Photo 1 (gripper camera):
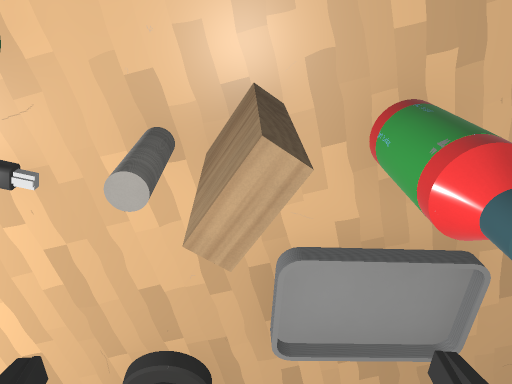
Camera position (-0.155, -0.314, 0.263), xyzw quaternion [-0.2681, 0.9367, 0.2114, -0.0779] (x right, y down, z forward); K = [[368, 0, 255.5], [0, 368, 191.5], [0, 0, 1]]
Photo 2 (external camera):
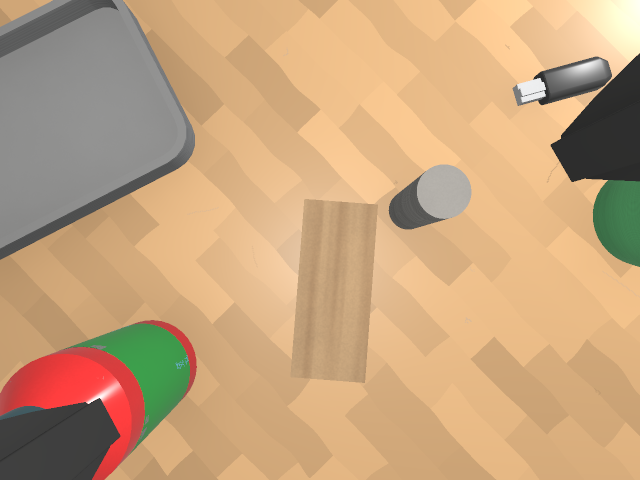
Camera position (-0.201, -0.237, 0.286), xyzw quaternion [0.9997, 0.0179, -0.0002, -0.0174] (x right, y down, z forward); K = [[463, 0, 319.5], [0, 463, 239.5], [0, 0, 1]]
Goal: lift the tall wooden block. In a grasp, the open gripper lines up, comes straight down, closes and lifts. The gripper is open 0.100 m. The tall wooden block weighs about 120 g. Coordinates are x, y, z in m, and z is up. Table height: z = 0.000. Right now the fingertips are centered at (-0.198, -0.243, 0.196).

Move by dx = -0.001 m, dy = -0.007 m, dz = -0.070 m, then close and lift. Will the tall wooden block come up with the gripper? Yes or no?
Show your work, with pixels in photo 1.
Open fingertips: (132, 214) and (367, 214)
Their height above the table: 0.126 m
Way in: clear.
Between the pads: nothing. They close 0.003 m short of it.
Answer: No

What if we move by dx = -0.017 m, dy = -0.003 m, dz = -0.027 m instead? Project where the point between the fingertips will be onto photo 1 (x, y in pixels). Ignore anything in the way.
(289, 308)

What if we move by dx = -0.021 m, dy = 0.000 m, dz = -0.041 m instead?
(290, 289)
